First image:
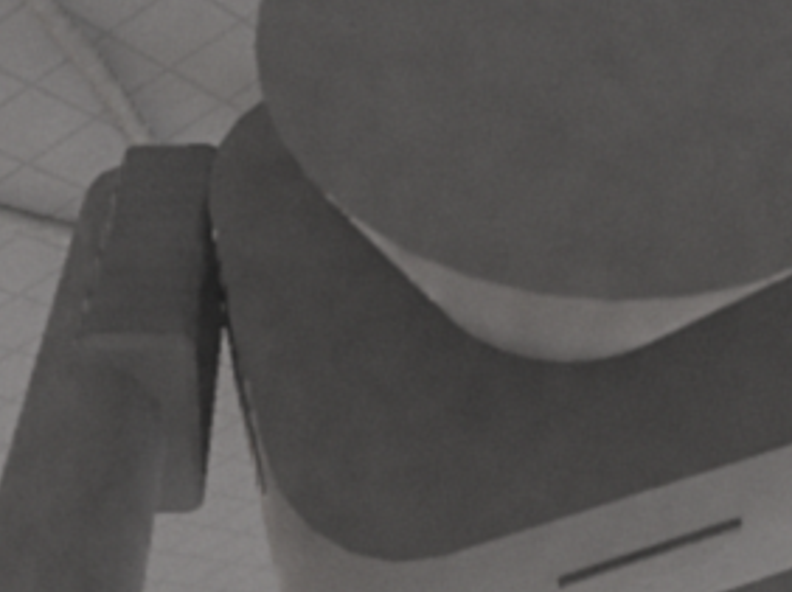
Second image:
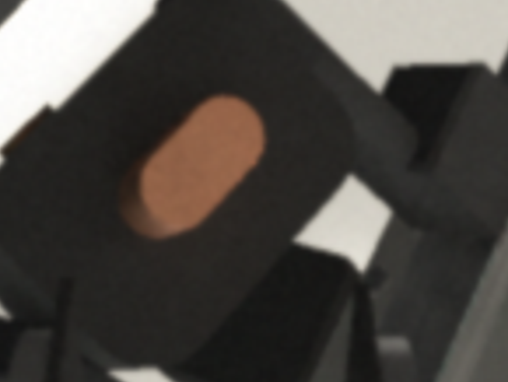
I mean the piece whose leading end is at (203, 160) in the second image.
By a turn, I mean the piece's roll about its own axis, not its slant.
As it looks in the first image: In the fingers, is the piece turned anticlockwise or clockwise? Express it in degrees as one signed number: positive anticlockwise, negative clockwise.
15

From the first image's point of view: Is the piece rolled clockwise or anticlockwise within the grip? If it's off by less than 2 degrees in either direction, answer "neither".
anticlockwise

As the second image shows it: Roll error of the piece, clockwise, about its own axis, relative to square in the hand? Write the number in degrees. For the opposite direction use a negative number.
15

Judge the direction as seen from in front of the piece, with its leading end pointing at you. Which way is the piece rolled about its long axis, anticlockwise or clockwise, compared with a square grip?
clockwise
